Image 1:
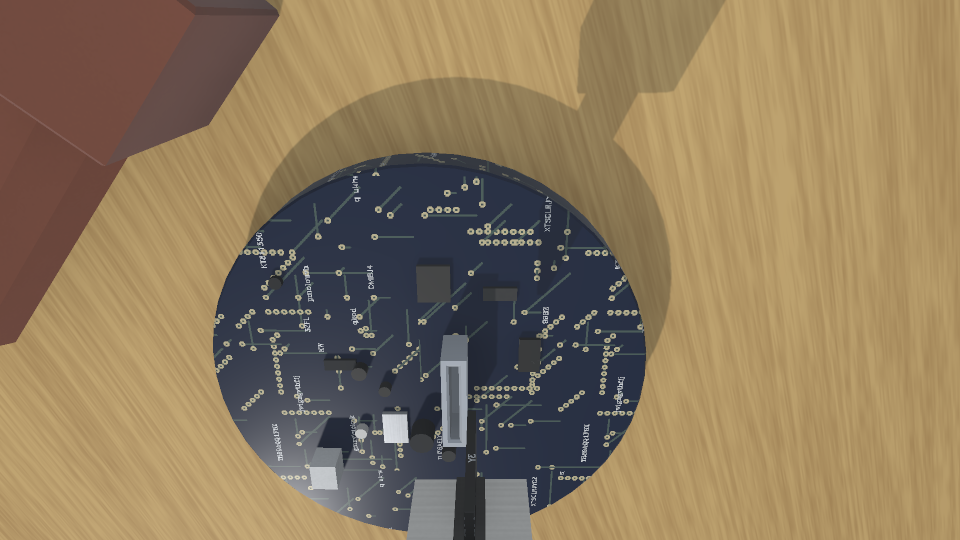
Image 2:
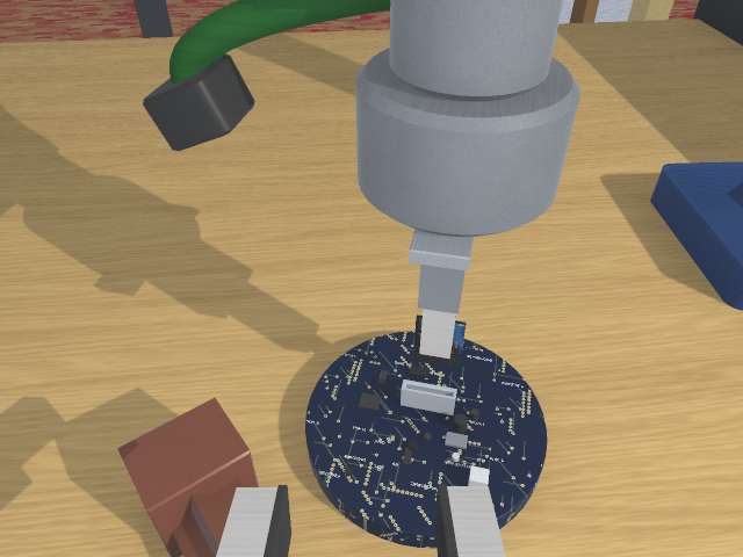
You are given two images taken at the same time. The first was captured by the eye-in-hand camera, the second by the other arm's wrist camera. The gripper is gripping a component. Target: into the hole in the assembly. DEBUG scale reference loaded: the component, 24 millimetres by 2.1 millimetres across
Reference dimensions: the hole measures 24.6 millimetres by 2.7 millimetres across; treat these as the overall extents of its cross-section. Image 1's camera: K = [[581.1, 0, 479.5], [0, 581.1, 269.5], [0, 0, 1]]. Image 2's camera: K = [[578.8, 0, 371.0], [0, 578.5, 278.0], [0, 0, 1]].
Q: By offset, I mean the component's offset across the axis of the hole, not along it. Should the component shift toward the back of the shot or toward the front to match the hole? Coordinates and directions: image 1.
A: Toward the front
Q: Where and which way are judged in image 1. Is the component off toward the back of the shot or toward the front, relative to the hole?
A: Toward the back
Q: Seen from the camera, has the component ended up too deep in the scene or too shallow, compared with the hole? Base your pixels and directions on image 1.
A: Too deep
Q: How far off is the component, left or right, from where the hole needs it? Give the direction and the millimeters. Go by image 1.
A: 5.3 mm right
